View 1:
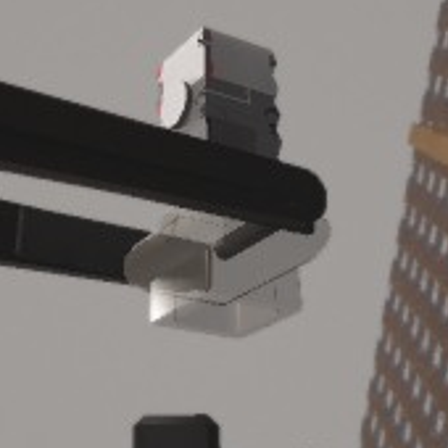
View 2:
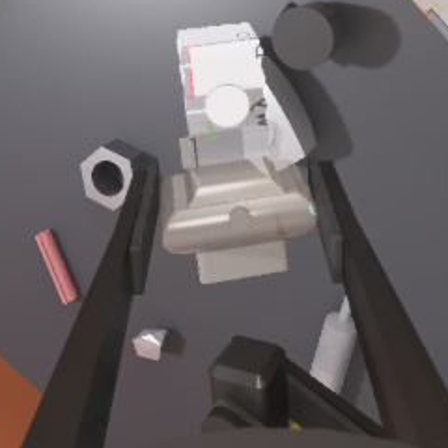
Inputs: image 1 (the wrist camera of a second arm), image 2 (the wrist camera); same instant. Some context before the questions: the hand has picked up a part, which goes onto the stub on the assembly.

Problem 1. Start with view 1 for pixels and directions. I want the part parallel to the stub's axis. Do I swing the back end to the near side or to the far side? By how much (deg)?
near side, 2.2 degrees
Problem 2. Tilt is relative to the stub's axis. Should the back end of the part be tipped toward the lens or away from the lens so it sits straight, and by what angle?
Toward the lens, 2.2°
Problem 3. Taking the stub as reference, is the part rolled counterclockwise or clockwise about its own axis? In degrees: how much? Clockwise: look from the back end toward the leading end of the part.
counterclockwise, 31.9 degrees
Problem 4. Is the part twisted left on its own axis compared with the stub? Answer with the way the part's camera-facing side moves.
no
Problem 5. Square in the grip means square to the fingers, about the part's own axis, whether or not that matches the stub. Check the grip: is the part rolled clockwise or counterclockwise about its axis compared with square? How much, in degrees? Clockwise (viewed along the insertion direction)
counterclockwise, 5.7 degrees
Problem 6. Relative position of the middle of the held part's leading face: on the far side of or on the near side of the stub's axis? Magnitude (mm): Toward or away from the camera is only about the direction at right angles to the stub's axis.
far side, 5 mm
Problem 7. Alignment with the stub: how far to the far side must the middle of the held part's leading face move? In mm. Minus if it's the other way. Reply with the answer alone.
-5
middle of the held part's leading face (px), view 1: [225, 317]
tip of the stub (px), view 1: [175, 420]
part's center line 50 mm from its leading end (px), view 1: [215, 83]
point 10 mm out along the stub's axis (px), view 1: [174, 365]
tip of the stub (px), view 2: [247, 354]
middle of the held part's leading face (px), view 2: [240, 254]
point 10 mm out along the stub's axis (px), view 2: [244, 317]
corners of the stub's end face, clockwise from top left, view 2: [235, 334], [277, 344], [259, 375], [215, 364]
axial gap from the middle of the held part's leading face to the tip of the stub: 20 mm
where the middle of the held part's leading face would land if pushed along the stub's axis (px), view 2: [245, 325]
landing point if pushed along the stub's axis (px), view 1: [228, 424]
